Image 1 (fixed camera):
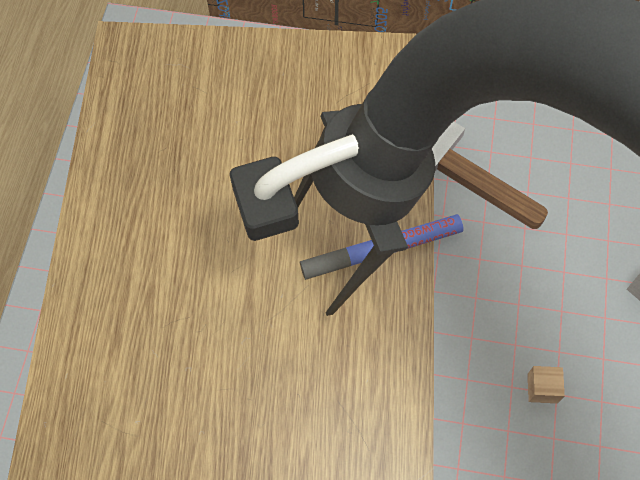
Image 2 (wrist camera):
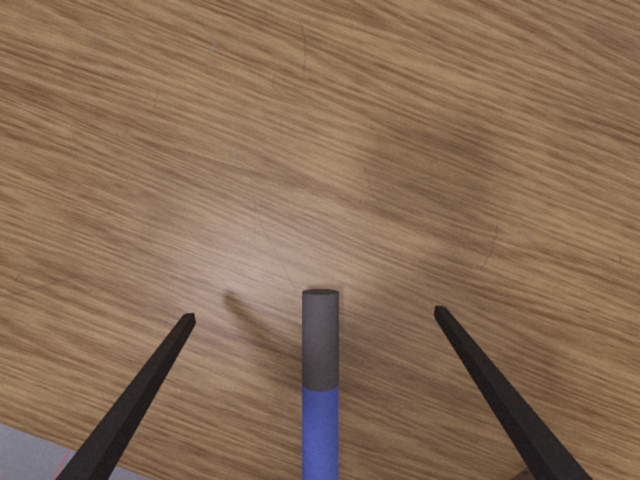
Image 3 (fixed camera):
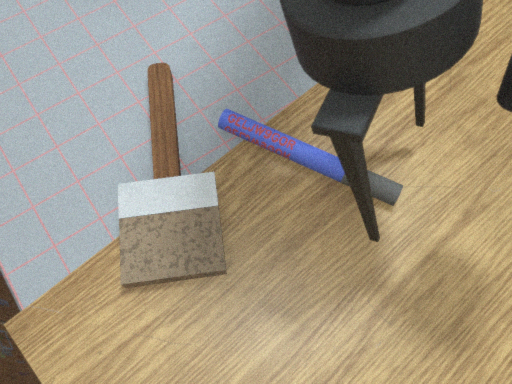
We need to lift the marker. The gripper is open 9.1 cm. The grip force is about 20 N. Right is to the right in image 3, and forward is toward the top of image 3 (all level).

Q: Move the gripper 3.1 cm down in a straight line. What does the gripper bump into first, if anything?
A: The table
